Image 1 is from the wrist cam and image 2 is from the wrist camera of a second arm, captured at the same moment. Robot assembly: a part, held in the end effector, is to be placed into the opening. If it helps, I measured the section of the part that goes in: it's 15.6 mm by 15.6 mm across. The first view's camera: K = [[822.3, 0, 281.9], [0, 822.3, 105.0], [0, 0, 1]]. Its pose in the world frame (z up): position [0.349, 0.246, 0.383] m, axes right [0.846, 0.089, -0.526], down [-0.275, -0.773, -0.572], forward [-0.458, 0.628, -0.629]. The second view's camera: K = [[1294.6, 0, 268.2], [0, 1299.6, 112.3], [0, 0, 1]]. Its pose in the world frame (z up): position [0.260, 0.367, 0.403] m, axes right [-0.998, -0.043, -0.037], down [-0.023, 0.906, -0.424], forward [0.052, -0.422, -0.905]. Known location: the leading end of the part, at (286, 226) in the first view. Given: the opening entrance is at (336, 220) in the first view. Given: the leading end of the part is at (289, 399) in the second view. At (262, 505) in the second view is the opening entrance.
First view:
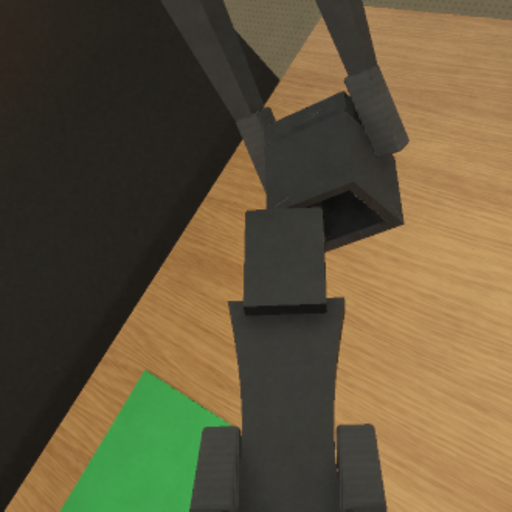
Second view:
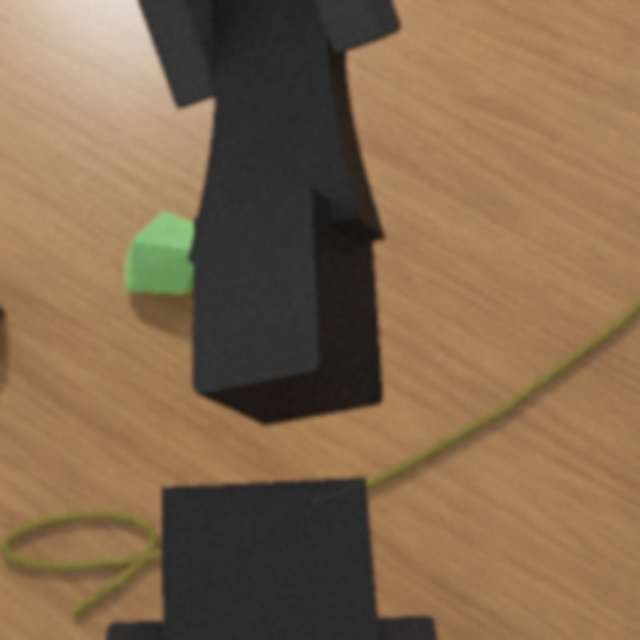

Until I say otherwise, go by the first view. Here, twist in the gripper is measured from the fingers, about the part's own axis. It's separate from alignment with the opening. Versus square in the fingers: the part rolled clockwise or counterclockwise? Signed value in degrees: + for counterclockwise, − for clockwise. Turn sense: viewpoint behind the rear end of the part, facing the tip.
2
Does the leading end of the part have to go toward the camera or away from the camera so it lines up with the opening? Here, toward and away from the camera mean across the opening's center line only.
away
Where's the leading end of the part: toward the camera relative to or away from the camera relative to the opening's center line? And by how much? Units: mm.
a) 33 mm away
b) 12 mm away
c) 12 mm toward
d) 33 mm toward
c
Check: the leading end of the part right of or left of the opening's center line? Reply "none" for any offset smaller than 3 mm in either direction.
left
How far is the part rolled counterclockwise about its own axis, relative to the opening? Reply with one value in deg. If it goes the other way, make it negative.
-31
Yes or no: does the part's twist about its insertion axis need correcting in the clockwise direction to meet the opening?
No
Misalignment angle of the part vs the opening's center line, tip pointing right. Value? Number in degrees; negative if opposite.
1
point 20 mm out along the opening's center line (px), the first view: (343, 302)
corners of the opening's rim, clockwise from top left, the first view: (285, 216), (348, 192), (386, 223), (325, 245)
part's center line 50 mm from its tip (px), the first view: (289, 482)
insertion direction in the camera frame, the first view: [-0.03, -0.78, 0.62]
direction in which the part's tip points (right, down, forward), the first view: [-0.01, -0.79, 0.61]
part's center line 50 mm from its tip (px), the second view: (278, 20)
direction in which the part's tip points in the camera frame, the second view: [0.02, 0.87, -0.49]
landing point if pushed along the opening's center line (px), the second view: (294, 470)
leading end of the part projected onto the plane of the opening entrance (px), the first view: (284, 195)
